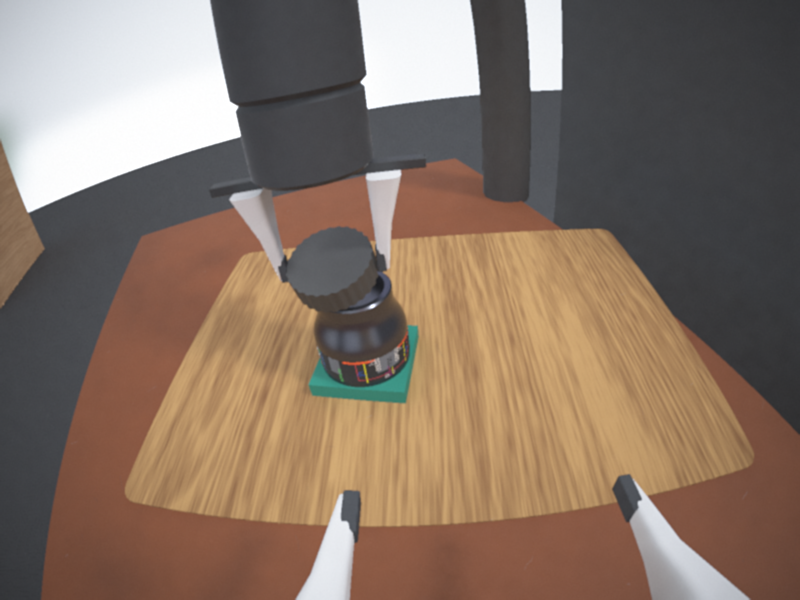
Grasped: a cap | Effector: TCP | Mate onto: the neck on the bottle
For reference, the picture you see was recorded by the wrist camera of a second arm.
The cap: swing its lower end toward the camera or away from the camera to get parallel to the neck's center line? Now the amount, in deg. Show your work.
Lower end at (336, 276)
10 mm back along its center line: (331, 266)
If it were straight, that would be at (333, 263)
The difference has a component of 2.1 px toward the camera
At about 0.8 px/mm, that's 2.1 / 0.8 = 2.6 mm
Its upper end leans asin(2.6 / 10) = 15° that way, so its lower end points away from the camera
Answer: toward, 15 degrees
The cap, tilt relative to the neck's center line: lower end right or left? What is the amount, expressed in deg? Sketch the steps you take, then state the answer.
Lower end at (336, 276)
10 mm back along its center line: (331, 266)
If it were straight, that would be at (333, 263)
The difference has a component of 2.5 px left
At about 1.57 px/mm, that's 2.5 / 1.57 = 1.6 mm
Its upper end leans asin(1.6 / 10) = 9° that way, so its lower end points right
Answer: right, 9 degrees
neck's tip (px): (352, 287)
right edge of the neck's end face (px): (389, 280)
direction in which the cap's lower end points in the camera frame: [0.19, 0.57, 0.80]
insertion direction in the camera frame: [0.09, 0.80, 0.60]
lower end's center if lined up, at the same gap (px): (349, 274)
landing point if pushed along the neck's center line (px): (339, 289)
